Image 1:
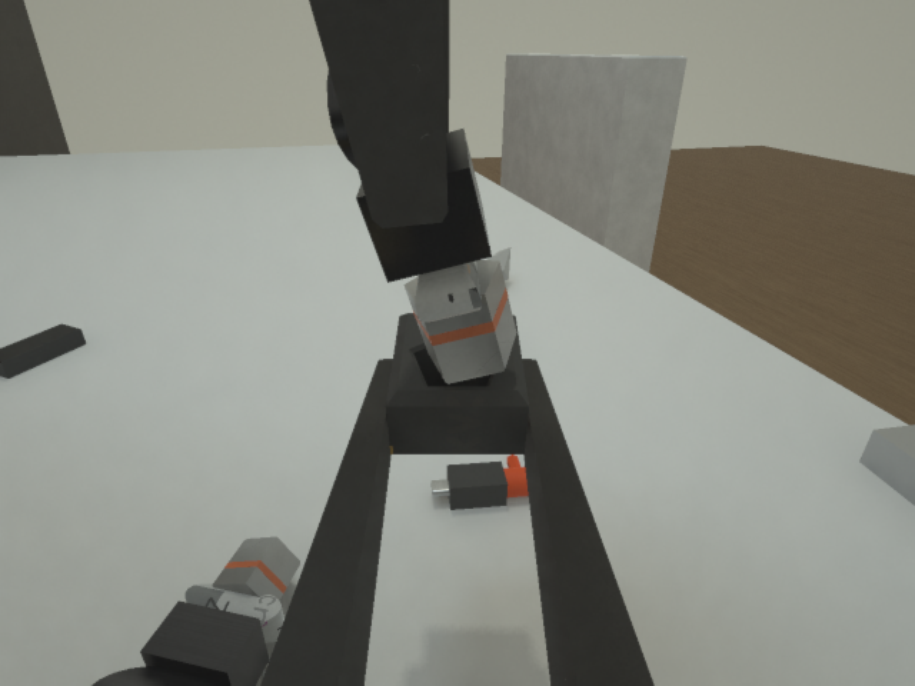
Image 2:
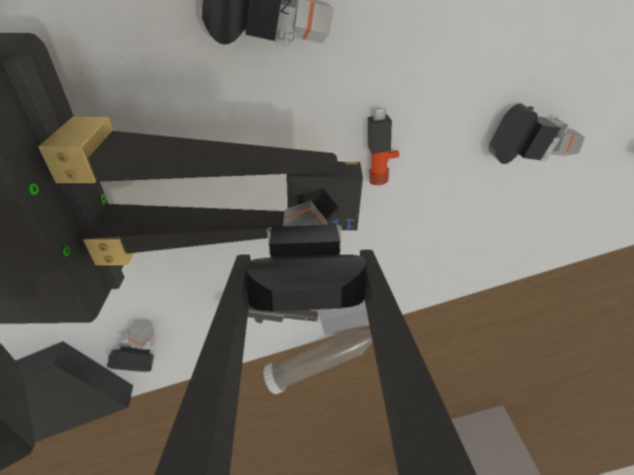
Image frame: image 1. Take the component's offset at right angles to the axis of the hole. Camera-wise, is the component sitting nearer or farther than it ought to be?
nearer
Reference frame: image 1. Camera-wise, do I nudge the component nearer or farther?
farther
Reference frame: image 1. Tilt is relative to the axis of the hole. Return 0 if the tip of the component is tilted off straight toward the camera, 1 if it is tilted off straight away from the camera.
0
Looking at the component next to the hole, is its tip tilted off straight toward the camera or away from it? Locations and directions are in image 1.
Its tip is tilted off toward the camera.
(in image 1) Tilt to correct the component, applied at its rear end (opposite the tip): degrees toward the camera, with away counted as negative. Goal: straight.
2°
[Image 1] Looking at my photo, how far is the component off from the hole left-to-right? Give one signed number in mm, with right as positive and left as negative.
+3.7 mm
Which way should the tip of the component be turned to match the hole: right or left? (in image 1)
Left
